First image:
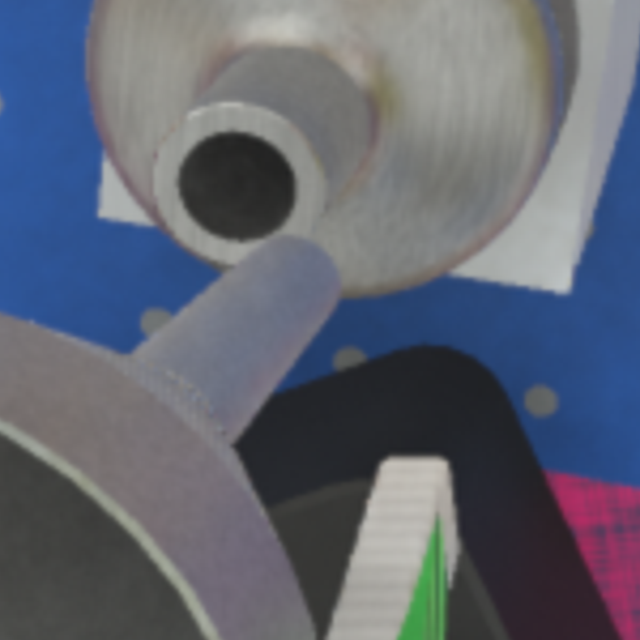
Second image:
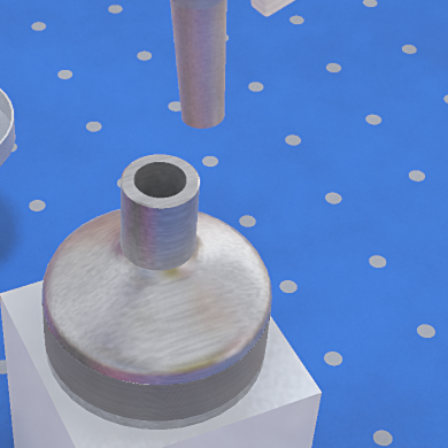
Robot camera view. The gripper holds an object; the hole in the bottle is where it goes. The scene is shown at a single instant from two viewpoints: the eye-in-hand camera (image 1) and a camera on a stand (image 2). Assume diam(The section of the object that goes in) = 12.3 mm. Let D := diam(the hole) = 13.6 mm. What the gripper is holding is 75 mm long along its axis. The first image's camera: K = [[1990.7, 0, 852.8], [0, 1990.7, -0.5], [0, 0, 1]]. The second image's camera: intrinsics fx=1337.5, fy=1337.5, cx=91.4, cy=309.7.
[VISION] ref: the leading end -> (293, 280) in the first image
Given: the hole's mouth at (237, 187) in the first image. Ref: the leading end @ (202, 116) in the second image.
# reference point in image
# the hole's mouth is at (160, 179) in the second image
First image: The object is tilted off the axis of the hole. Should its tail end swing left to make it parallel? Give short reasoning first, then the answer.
Leading end at (293, 280)
50 mm back along its center line: (42, 548)
If it were straight, that would be at (121, 544)
The difference has a component of 81.7 px left
At about 13.29 px/mm, that's 81.7 / 13.29 = 6.1 mm
Its tail end leans asin(6.1 / 50) = 7° that way, so its leading end points right
Final answer: no
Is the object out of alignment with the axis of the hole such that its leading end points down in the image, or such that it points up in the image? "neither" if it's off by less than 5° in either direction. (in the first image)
neither
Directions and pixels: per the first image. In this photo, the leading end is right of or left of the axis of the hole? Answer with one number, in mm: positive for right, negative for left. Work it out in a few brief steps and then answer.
Leading end at (293, 280), hole at (237, 187)
Gap along the axis ≈ 30.2 mm
Pushed straight in, it lands at (361, 175)
Its miss has a component of 124.8 px right
Scale that way ≈ 8.77 px/mm
Offset = 124.8 / 8.77 = 14.2 mm
Final answer: +14.2
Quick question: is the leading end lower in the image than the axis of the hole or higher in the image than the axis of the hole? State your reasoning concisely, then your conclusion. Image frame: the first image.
Leading end at (293, 280), hole at (237, 187)
Gap along the axis ≈ 30.2 mm
Pushed straight in, it lands at (361, 175)
Its miss has a component of 10.8 px up in the image
Scale that way ≈ 8.25 px/mm
Offset = 10.8 / 8.25 = 1.3 mm
Final answer: higher
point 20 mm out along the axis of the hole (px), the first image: (182, 254)
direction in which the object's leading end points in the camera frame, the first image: [0.11, -0.27, 0.96]
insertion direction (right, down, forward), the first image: [-0.01, -0.26, 0.96]
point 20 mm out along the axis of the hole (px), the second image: (162, 118)
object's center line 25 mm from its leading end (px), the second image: (199, 21)
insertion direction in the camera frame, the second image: [0.01, 0.67, 0.75]
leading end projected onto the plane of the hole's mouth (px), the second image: (197, 210)
